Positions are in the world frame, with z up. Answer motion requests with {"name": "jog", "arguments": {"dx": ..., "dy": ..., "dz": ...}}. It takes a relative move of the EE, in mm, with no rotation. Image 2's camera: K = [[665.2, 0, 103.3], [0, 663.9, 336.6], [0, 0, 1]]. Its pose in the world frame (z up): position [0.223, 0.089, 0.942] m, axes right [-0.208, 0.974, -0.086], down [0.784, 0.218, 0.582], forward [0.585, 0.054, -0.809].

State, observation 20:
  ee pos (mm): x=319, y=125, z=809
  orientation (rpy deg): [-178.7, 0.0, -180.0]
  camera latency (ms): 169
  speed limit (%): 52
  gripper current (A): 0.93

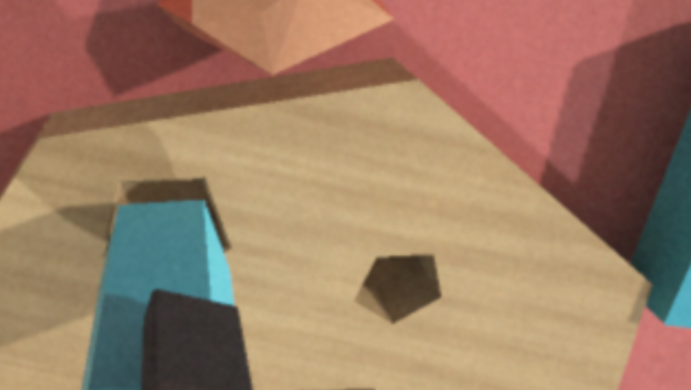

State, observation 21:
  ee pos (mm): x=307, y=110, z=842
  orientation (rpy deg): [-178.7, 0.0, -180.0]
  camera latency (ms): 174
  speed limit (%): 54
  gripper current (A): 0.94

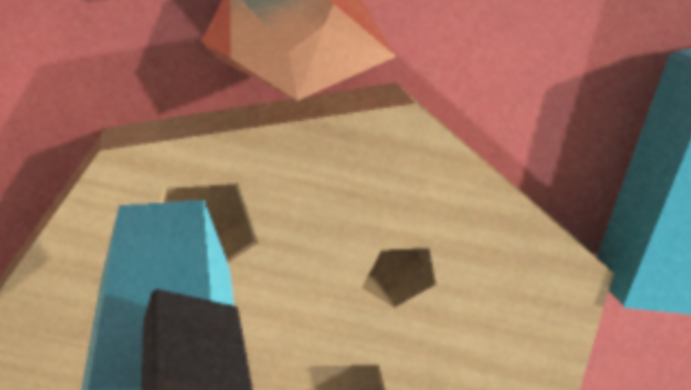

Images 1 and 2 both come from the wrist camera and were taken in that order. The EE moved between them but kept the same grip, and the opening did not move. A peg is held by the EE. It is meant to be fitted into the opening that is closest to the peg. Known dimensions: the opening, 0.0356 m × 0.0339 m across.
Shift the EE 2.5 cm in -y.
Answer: {"name": "jog", "arguments": {"dx": 0, "dy": -25, "dz": 0}}
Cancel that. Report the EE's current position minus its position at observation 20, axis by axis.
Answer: x=-12, y=-15, z=33
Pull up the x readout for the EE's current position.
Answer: 307
